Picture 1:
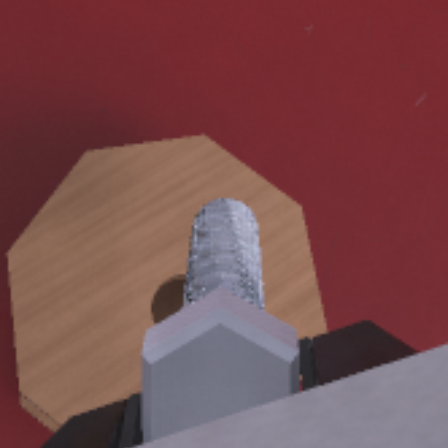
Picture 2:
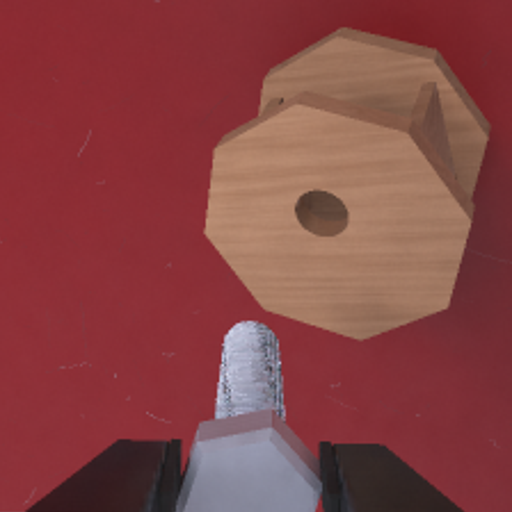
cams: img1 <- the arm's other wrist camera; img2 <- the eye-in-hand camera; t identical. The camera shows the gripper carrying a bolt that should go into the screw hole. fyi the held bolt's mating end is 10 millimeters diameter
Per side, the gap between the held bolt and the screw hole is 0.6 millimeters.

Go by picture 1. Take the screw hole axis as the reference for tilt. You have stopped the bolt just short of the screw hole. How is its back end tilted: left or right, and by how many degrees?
Left, 8.2°
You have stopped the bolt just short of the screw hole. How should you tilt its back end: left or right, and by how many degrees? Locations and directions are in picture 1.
Right, 8.2°
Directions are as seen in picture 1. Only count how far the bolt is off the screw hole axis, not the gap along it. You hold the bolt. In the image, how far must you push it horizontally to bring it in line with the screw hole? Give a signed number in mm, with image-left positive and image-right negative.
+2 mm
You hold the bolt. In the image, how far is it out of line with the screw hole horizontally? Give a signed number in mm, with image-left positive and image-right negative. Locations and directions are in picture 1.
-2 mm
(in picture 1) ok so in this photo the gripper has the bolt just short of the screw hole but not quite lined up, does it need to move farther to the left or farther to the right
farther to the left
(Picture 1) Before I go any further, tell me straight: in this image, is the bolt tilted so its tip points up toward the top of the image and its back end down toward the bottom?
Yes
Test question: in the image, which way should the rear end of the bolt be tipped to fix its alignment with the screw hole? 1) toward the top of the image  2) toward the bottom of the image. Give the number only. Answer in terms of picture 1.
1
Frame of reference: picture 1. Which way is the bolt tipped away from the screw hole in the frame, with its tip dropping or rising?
rising
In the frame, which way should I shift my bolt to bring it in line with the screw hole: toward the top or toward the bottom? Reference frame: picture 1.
bottom
